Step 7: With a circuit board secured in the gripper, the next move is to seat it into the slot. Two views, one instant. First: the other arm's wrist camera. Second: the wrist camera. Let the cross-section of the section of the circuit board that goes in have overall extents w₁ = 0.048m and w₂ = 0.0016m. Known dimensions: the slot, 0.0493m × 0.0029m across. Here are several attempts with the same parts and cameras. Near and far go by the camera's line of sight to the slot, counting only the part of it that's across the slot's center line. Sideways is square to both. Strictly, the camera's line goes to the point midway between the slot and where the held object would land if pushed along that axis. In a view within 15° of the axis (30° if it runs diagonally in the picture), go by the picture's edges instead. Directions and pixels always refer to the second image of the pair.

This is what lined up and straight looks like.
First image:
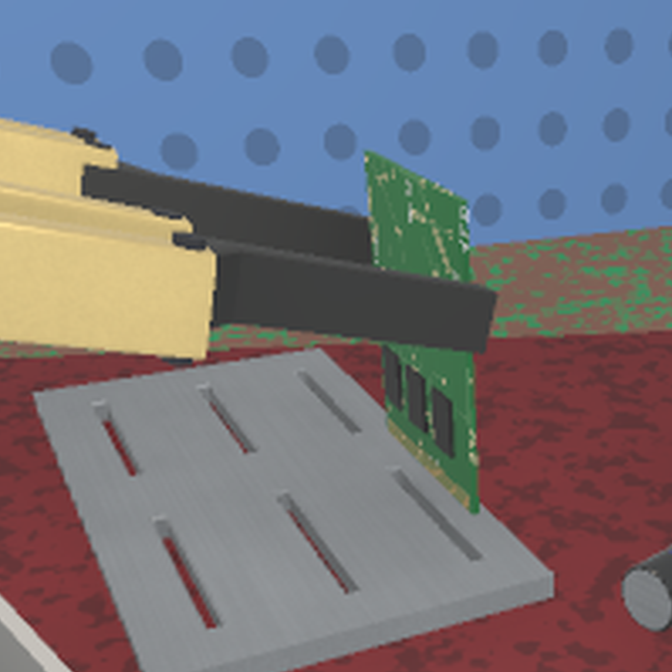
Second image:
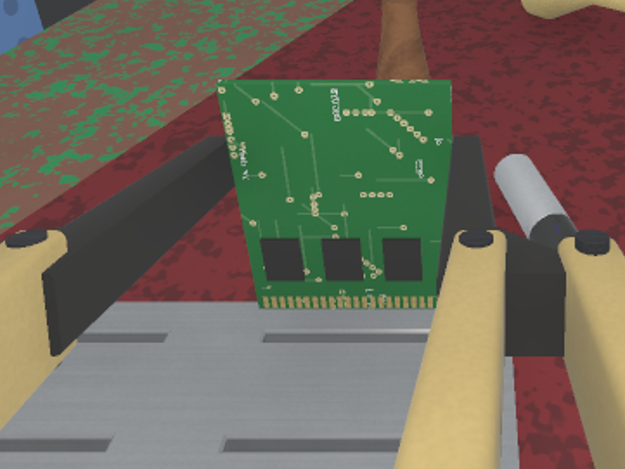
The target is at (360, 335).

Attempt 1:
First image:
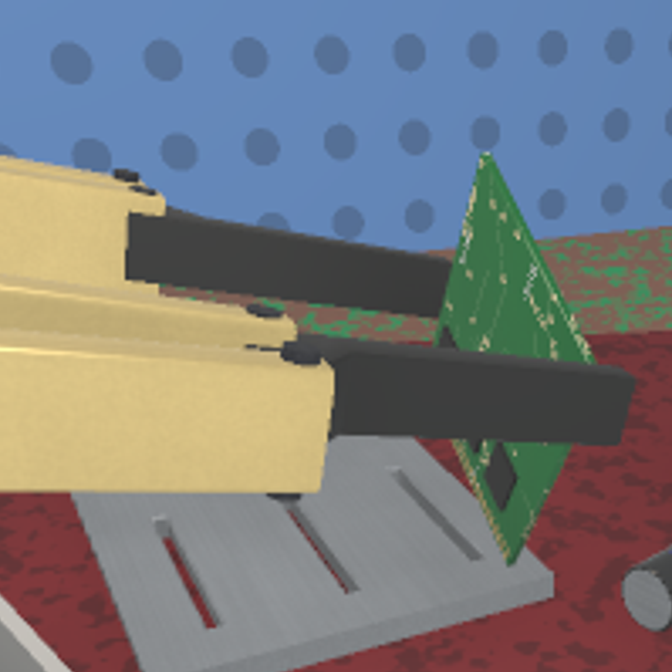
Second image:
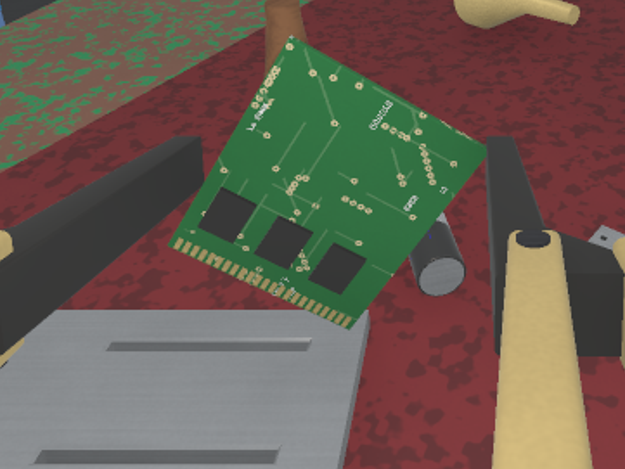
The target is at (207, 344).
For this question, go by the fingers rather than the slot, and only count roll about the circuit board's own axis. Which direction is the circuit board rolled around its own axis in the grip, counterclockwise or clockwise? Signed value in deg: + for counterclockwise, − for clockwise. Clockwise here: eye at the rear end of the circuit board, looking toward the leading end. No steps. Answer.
0

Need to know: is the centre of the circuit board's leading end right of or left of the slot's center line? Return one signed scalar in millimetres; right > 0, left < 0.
14.3

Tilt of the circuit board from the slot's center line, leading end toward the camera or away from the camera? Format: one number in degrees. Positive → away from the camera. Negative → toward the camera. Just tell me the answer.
17

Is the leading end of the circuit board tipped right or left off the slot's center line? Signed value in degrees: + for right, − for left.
-29

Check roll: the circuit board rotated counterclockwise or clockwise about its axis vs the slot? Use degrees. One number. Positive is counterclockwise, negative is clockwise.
0

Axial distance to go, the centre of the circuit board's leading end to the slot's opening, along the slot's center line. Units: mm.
15.8 mm

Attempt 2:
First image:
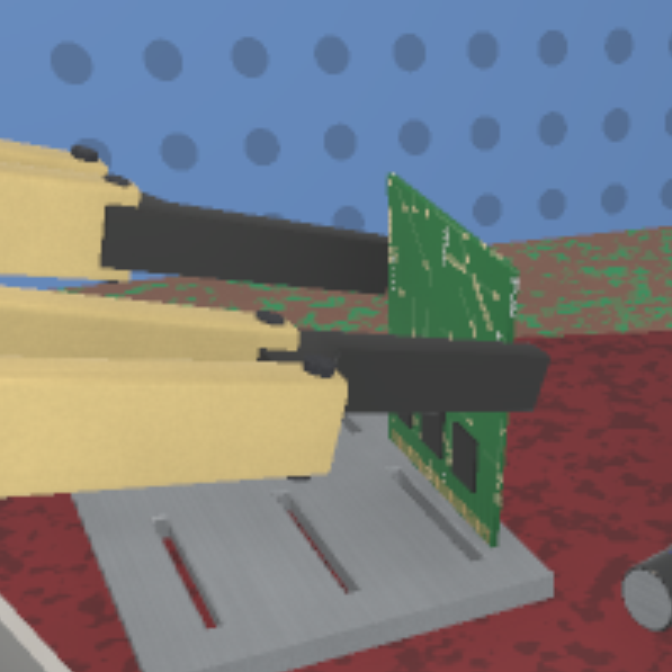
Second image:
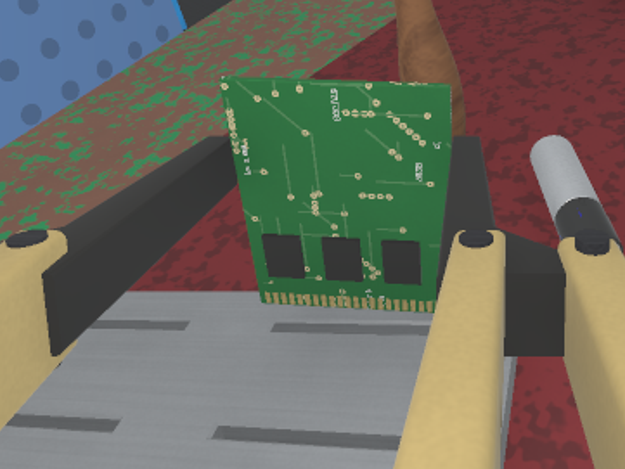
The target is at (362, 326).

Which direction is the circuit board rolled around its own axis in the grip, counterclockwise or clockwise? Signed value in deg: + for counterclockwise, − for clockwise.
-4

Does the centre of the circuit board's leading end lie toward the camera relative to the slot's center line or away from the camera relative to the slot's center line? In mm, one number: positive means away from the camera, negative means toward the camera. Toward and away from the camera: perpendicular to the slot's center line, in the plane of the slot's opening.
2.7

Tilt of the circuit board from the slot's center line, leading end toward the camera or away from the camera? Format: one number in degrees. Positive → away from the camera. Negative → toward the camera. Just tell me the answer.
4

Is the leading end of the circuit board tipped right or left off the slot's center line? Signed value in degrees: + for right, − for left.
-8

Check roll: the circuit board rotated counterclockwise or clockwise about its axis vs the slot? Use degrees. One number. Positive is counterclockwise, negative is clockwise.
6

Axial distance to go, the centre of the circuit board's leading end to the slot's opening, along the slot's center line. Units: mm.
4.1 mm

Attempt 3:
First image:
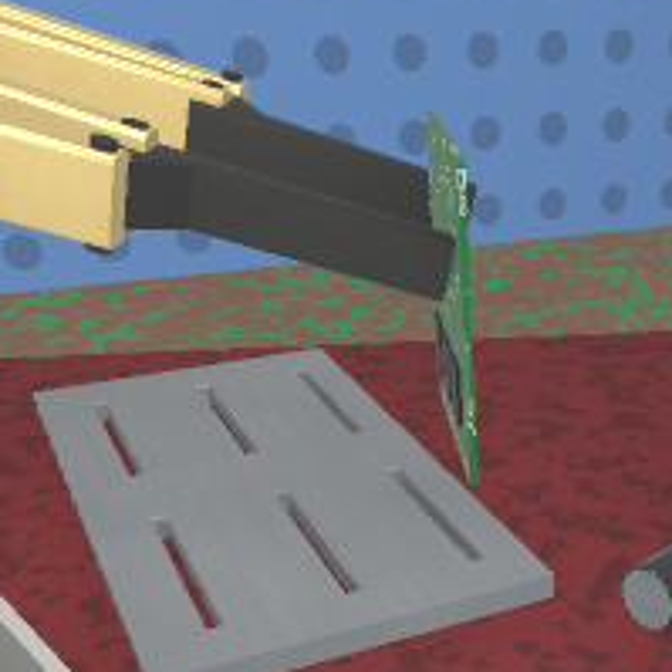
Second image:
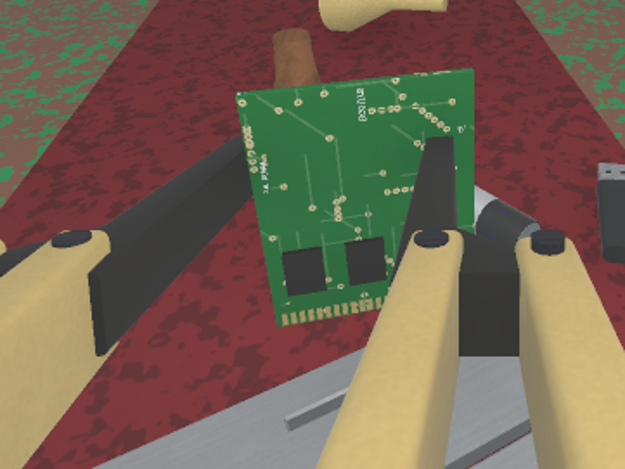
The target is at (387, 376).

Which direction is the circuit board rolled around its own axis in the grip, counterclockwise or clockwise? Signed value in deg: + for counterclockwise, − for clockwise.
13

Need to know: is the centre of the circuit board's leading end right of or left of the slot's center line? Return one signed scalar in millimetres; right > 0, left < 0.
-0.7

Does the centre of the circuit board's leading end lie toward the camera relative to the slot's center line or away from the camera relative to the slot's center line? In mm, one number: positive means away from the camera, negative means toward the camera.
6.6

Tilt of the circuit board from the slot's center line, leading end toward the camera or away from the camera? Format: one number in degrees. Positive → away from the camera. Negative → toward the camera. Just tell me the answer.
0

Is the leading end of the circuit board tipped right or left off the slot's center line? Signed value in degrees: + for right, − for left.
0

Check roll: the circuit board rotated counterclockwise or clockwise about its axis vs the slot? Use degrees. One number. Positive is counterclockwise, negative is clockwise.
-16

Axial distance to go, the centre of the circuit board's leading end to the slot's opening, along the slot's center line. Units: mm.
16.7 mm

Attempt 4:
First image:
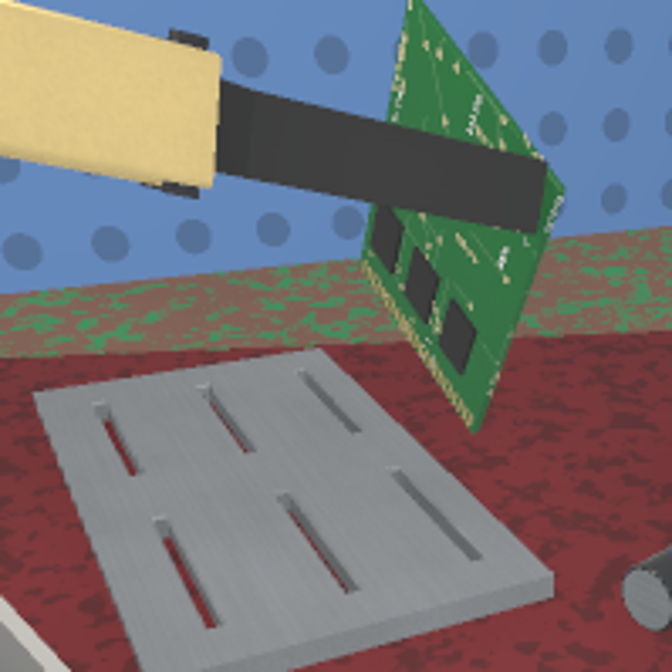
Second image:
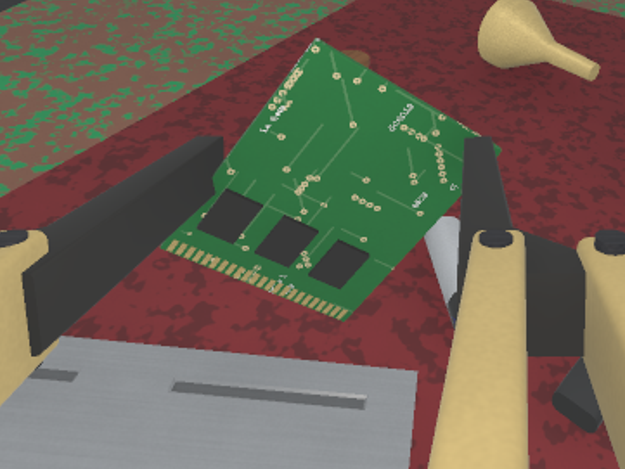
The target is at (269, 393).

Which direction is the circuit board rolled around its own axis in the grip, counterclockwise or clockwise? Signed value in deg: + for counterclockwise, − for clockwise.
11

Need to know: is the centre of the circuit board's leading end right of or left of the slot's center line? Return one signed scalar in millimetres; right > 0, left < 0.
-2.9

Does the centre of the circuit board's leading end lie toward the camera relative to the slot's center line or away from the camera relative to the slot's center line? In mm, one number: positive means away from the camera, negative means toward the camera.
0.9

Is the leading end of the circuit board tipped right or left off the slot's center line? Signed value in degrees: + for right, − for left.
-30

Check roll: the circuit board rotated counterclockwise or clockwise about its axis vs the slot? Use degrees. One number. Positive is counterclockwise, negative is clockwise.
9

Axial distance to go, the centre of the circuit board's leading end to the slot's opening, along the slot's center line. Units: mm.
37.0 mm

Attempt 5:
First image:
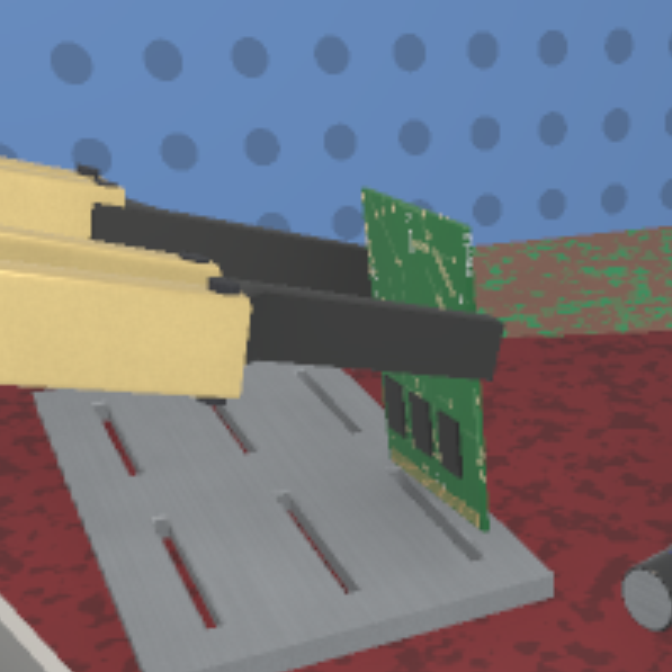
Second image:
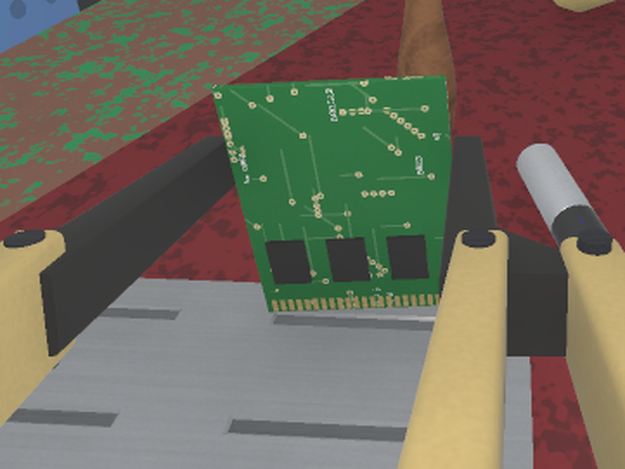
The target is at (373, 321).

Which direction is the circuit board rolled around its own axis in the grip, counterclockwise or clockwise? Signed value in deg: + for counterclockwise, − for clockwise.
0

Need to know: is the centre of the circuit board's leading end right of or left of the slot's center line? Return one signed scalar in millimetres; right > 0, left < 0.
-1.4

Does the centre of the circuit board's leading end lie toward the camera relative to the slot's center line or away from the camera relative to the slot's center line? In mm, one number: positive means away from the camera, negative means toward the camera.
2.4

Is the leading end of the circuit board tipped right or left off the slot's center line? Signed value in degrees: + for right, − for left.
3

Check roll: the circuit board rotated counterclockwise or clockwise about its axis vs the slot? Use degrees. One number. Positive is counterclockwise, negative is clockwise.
3

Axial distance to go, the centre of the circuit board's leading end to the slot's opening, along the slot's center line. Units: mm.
2.9 mm
